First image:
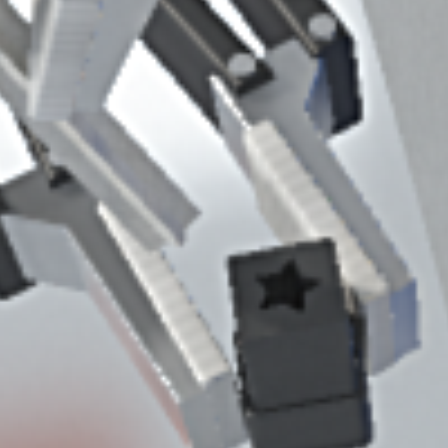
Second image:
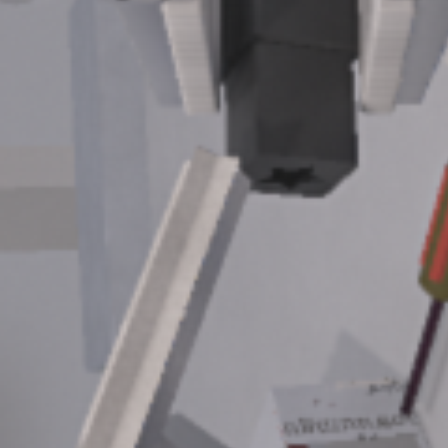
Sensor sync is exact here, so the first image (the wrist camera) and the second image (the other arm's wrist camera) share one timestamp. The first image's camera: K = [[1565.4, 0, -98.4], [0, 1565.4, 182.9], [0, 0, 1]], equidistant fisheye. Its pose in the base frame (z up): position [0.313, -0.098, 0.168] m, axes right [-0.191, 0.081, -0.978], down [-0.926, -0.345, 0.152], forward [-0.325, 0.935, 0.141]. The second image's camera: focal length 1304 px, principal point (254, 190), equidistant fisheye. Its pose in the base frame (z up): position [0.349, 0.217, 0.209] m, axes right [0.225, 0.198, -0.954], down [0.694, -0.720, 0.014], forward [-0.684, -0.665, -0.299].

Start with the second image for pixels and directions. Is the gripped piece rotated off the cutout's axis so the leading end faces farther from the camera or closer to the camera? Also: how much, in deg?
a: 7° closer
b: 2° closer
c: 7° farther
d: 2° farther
c
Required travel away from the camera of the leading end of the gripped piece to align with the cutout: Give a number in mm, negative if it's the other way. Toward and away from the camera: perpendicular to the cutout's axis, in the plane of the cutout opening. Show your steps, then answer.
The second image: leading end at (219, 164), cutout at (291, 177)
The first image: leading end at (172, 228), cutout at (286, 287)
Let g be the gap along the axis, d the offset away from the second image's camera, and s the offset to the right in the second image
s ≈ -9.9 mm
In the second image it looks -2.0 mm out along the axis: 0.94 g + 0.35 d + 0.01 s = -2.0
In the first image it looks 11.1 mm out along the axis: 0.62 g - 0.74 d + 0.25 s = 11.1
Solving: g = 3.7 mm, d = -15.3 mm
Answer: 15.3
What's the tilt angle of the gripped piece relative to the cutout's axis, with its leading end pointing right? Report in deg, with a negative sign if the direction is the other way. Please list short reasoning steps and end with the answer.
Leading end at (219, 164)
30 mm back along its center line: (142, 371)
If it were straight, that would be at (223, 390)
The difference has a component of 78.9 px left
At about 8.11 px/mm, that's 78.9 / 8.11 = 9.7 mm
Its back end leans asin(9.7 / 30) = 19° that way, so its leading end points right
Answer: 19
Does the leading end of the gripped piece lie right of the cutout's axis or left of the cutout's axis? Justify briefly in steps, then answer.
Leading end at (219, 164), cutout at (291, 177)
Gap along the axis ≈ 3.6 mm
Pushed straight in, it lands at (218, 138)
Its miss has a component of 71.8 px left
Scale that way ≈ 7.28 px/mm
Offset = 71.8 / 7.28 = 9.9 mm
Answer: Left
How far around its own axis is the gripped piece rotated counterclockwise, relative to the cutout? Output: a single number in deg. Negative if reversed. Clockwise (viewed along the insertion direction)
0
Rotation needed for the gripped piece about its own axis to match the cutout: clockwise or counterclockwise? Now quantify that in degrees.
0°
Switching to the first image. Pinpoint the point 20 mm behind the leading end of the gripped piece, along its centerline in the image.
(97, 146)
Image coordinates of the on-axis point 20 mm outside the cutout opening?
(268, 191)
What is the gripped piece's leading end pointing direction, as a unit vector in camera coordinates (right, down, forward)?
[0.61, 0.56, 0.56]
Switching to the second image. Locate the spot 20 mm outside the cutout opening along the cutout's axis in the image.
(296, 312)
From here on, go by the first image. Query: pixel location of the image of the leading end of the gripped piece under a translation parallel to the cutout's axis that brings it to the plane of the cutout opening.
(177, 244)
